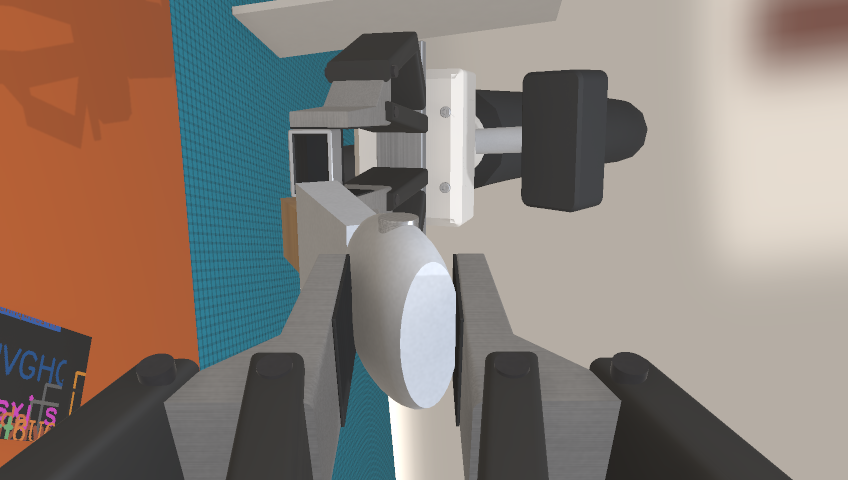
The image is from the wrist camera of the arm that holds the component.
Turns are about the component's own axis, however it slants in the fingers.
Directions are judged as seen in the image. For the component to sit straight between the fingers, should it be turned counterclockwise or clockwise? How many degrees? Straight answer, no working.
Counterclockwise, 1 deg
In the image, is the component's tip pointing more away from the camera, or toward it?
Away
